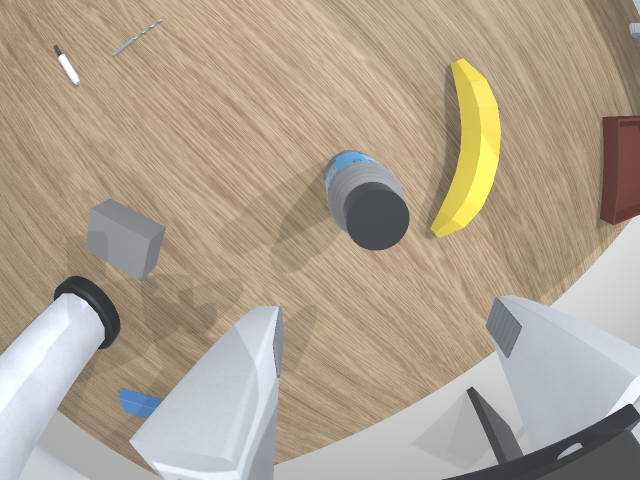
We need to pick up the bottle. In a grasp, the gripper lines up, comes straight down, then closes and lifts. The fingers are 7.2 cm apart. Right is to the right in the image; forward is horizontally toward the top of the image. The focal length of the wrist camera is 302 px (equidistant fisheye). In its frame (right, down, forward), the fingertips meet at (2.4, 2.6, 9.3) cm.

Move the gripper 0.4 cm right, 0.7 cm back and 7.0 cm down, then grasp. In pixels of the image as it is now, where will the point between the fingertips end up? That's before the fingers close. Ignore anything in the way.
(371, 249)

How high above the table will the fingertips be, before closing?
7.6 cm

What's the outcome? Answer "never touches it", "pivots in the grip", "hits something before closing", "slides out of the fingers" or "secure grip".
slides out of the fingers
